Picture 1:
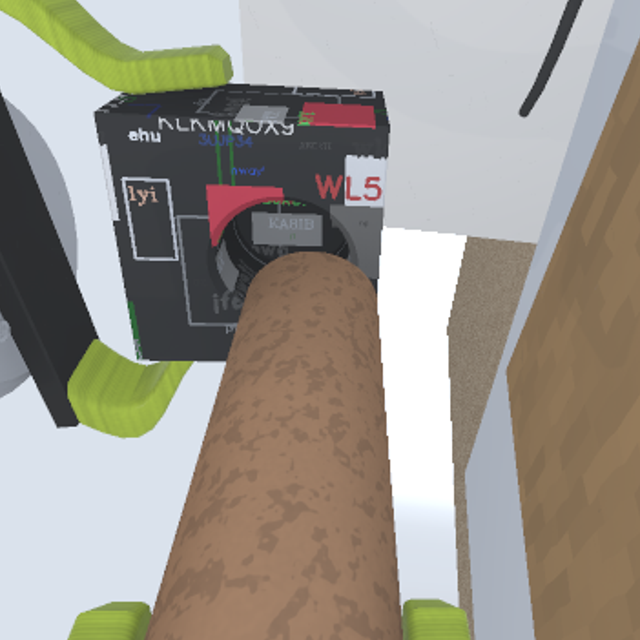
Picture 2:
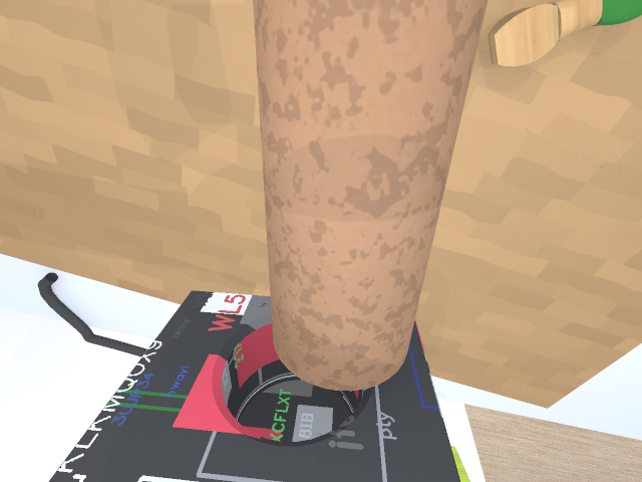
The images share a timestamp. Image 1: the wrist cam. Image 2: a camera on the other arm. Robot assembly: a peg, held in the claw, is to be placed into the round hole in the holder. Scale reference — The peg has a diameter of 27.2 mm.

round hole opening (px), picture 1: (283, 265)
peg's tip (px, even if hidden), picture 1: (312, 303)
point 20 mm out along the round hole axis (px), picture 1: (270, 325)
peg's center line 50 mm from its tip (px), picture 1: (289, 526)
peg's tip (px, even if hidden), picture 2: (339, 338)
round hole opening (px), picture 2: (294, 362)
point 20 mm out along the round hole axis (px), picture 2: (293, 276)
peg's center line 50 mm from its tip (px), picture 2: (361, 57)
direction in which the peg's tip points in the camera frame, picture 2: [-0.03, 0.88, 0.47]
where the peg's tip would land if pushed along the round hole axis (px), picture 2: (338, 342)
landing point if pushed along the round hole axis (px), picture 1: (313, 299)
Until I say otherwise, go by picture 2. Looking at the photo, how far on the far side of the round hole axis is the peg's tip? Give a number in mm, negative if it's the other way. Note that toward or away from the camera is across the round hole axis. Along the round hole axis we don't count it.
+5.6
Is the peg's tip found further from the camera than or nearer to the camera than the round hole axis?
further
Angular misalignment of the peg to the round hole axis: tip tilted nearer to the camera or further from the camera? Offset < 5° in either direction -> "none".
none
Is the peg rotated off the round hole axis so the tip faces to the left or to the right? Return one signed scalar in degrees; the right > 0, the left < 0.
0
